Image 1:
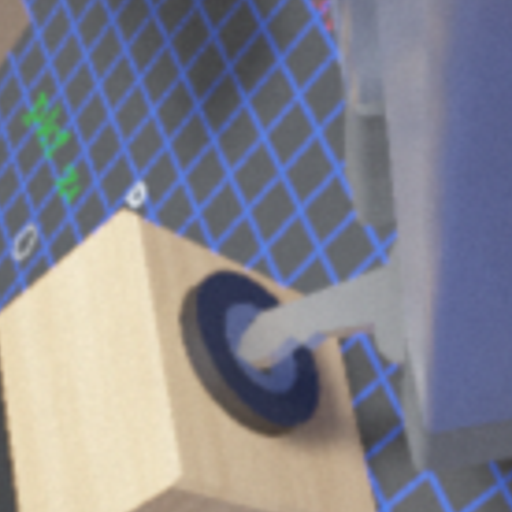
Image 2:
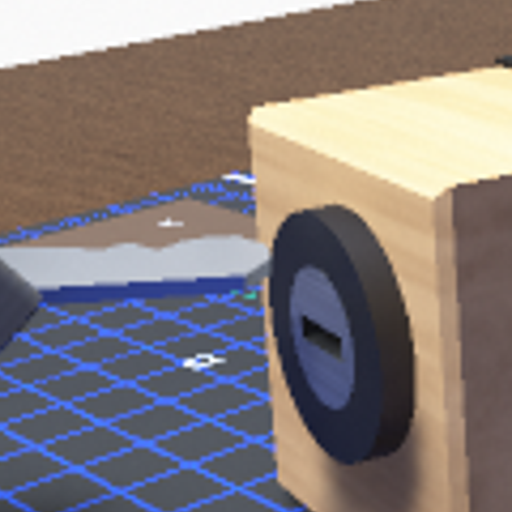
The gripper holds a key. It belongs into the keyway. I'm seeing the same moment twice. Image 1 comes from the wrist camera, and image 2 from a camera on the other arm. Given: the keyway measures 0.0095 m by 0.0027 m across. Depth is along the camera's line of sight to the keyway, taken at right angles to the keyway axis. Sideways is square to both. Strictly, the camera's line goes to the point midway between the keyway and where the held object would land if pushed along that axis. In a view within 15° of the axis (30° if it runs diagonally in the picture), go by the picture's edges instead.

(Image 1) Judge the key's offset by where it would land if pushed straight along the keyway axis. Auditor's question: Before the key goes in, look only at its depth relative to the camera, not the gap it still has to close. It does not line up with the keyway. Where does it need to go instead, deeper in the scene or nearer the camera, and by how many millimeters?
Deeper in the scene, 9.0 mm

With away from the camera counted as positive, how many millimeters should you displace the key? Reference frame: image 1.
9.0 mm

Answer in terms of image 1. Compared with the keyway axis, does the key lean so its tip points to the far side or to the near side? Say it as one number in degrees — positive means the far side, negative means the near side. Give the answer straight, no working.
+12

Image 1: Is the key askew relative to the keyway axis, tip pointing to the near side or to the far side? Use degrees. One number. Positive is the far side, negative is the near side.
+12

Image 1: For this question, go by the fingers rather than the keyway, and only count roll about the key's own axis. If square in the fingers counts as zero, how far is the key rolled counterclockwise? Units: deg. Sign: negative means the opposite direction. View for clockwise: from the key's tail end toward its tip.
-15

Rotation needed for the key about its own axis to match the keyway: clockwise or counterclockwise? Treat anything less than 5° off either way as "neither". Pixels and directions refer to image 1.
Counterclockwise
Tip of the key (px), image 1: (244, 349)
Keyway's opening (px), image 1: (261, 347)
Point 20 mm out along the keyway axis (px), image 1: (358, 282)
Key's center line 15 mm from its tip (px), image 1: (317, 322)
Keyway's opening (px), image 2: (321, 337)
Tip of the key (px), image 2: (268, 259)
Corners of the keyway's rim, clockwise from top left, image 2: (301, 313), (341, 337), (343, 363), (303, 337)
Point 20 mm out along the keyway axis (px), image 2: (136, 380)
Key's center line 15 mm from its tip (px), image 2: (121, 268)
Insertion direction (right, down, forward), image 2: [0.88, -0.16, 0.44]
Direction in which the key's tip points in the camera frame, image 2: [0.98, -0.04, 0.21]
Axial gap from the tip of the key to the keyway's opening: 0.32 cm
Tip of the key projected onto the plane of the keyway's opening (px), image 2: (297, 253)
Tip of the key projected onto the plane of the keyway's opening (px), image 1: (229, 359)
